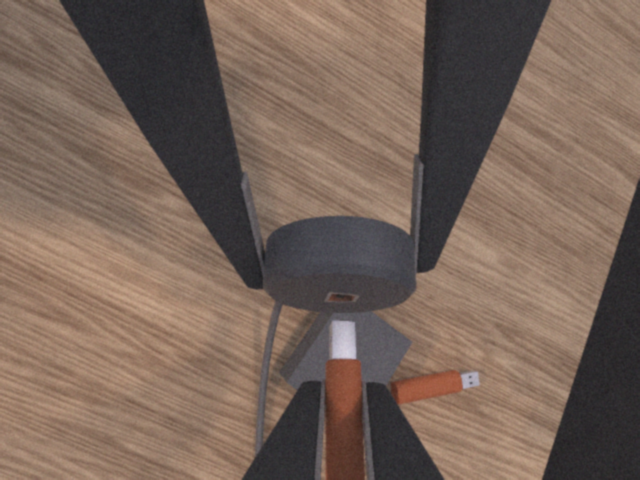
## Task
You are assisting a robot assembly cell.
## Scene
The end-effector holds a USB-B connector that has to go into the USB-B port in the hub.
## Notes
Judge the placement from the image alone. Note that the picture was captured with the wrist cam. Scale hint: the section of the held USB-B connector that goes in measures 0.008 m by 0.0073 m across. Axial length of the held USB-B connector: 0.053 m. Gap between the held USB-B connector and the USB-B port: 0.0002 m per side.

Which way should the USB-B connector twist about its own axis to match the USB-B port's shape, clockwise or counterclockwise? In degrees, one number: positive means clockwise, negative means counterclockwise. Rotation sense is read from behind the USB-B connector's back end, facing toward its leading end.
3
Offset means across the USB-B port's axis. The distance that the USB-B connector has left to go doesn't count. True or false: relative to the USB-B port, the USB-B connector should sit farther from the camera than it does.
False
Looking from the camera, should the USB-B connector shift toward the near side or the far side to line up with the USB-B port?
Near side
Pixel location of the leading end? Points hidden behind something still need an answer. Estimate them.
(342,323)
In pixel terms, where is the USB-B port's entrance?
(341,297)
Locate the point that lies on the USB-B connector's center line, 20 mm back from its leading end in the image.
(343,389)
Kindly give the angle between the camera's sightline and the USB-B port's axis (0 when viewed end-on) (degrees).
74
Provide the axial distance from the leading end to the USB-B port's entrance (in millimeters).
6.9
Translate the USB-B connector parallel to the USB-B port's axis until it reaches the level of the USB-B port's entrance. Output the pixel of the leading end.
(342,302)
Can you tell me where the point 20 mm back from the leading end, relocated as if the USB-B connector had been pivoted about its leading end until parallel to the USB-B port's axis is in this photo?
(341,389)
